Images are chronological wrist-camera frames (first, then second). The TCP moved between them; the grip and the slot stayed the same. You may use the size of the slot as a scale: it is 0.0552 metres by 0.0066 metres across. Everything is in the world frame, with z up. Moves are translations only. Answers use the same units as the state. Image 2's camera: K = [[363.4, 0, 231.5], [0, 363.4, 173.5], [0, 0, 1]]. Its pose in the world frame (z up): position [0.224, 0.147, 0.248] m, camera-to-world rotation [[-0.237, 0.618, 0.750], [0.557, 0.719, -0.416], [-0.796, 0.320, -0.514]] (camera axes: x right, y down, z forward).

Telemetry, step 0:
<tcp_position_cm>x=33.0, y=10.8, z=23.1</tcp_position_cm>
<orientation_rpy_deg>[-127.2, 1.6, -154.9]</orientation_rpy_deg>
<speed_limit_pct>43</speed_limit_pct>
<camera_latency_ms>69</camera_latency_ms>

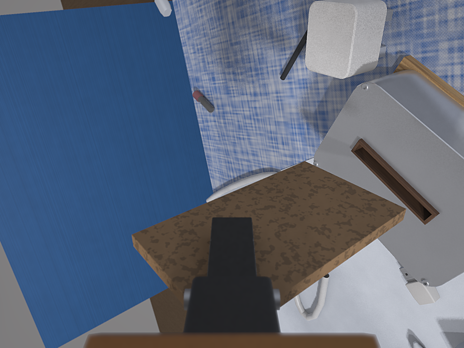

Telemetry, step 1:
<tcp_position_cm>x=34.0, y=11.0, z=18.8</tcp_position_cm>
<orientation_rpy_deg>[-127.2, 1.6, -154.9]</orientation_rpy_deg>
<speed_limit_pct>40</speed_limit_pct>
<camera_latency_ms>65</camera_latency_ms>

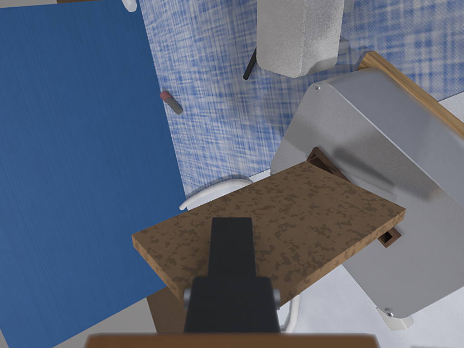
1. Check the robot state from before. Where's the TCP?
x=34.0, y=11.0, z=18.8
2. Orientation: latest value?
[-127.2, 1.6, -154.9]
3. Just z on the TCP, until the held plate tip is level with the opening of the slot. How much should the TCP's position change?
x=0.0, y=0.0, z=-0.7
